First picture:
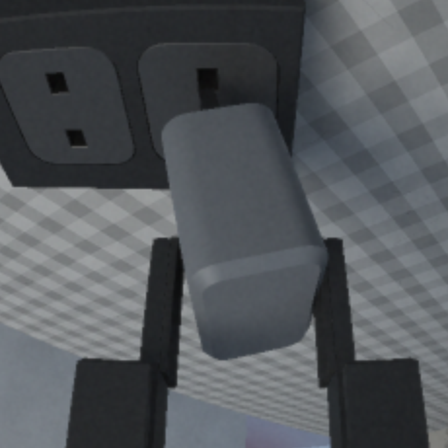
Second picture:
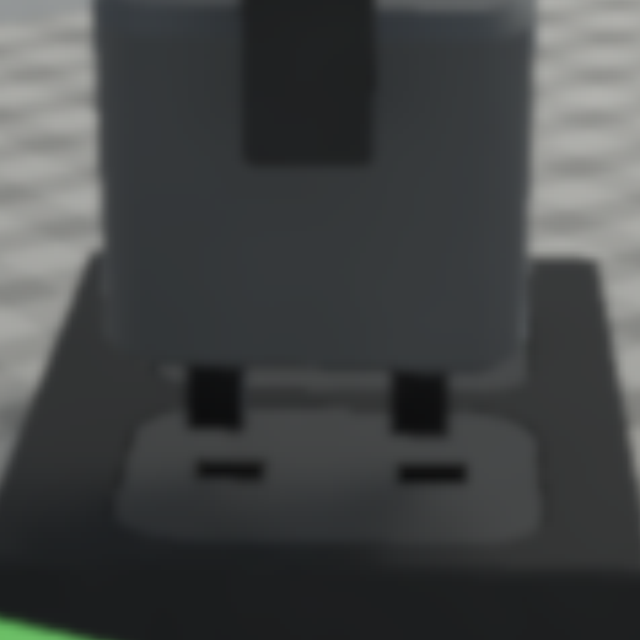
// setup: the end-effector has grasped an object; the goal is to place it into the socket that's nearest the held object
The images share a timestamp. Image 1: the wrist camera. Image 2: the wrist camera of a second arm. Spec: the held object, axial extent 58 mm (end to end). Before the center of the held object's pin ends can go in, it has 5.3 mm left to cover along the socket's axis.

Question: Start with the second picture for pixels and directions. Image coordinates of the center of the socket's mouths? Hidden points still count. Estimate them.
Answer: (330, 471)
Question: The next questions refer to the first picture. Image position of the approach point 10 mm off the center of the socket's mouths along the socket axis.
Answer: (207, 136)
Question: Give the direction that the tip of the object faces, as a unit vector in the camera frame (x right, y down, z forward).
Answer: [-0.23, -0.78, 0.58]
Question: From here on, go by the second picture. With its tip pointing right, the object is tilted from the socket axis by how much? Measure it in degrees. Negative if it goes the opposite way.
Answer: 0
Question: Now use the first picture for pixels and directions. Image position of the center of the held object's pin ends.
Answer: (209, 128)
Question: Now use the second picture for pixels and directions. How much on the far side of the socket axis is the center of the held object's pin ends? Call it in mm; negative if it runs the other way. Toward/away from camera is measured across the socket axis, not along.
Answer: 0.0
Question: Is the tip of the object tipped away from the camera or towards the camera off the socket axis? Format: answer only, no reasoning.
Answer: Away
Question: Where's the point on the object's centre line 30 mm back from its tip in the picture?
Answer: (316, 191)
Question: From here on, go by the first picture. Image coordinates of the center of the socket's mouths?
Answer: (210, 111)
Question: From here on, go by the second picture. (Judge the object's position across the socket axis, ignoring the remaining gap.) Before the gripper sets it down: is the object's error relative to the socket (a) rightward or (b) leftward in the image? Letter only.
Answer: b
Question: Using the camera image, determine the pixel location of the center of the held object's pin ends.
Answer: (317, 425)
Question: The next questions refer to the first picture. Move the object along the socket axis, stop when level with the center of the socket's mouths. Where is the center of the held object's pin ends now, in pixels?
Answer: (210, 115)
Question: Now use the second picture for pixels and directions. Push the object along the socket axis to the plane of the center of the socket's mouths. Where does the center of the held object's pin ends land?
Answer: (317, 471)
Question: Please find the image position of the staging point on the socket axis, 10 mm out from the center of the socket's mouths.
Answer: (330, 384)
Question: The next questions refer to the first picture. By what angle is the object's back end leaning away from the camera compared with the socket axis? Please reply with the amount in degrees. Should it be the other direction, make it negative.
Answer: -3
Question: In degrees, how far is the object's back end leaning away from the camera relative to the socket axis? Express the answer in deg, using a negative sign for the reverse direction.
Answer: -3
